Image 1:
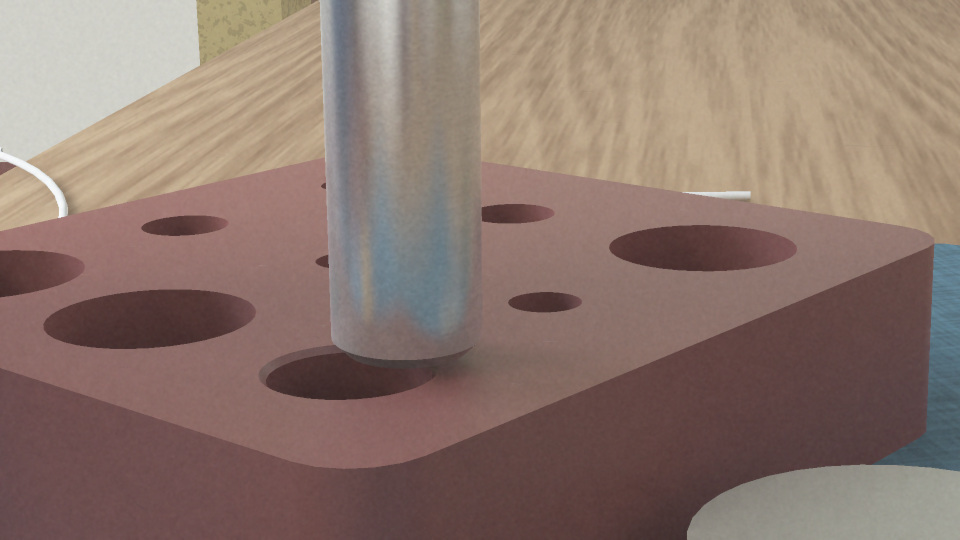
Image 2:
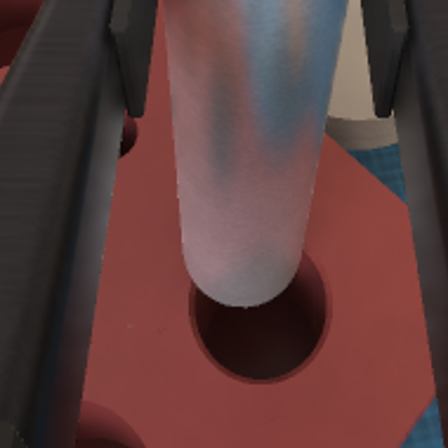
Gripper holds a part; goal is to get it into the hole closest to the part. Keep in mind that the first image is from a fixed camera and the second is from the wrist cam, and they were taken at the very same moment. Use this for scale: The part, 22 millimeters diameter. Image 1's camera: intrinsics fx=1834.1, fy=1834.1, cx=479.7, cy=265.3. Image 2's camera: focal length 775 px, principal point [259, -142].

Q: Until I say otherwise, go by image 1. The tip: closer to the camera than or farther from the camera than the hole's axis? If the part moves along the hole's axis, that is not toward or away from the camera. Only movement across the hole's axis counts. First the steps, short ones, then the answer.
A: Image 1: tip at [407, 347], hole at [348, 370]
Image 2: tip at [242, 245], hole at [260, 299]
Let g be the gap along the axis, d the offset away from image 1's camera, and s the offset to the right in image 1
s ≈ 8.5 mm
In image 1 it looks 2.9 mm out along the axis: 0.95 g + 0.31 d - 0.01 s = 2.9
In image 2 it looks -3.4 mm across the axis (right is positive): -1.0 d = -3.4
Solving: g = 2.0 mm, d = 3.4 mm
=> farther

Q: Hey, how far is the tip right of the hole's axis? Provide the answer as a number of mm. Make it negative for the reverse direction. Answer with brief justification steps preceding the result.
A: Tip at [407, 347], hole at [348, 370]
Gap along the axis ≈ 2.0 mm
Pushed straight in, it lands at [407, 360]
Its miss has a component of 59.1 px right
Scale that way ≈ 6.93 px/mm
Offset = 59.1 / 6.93 = 8.5 mm
=> 8.5

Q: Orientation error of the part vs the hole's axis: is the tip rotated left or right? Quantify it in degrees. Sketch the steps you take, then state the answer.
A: Tip at [407, 347]
30 mm back along its center line: [402, 145]
If it were straight, that would be at [400, 144]
The difference has a component of 2.1 px right
At about 7.11 px/mm, that's 2.1 / 7.11 = 0.3 mm
Its tail end leans asin(0.3 / 30) = 1° that way, so its tip points left
=> left, 1 degree

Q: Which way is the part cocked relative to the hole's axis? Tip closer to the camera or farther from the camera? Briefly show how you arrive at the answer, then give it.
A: Tip at [407, 347]
30 mm back along its center line: [402, 145]
If it were straight, that would be at [400, 144]
The difference has a component of 1.5 px closer to the camera
At about 1.36 px/mm, that's 1.5 / 1.36 = 1.1 mm
Its tail end leans asin(1.1 / 30) = 2° that way, so its tip points farther from the camera
=> farther

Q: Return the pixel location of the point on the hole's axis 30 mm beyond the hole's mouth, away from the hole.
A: [340, 165]

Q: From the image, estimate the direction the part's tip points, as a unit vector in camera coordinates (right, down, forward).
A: [0.01, 0.96, 0.29]

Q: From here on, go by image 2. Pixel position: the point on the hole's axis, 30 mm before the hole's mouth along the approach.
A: [260, 233]

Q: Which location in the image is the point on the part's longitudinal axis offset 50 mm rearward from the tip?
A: [249, 106]

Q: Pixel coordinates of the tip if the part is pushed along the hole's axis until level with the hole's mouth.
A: [242, 249]

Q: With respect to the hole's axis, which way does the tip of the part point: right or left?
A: left
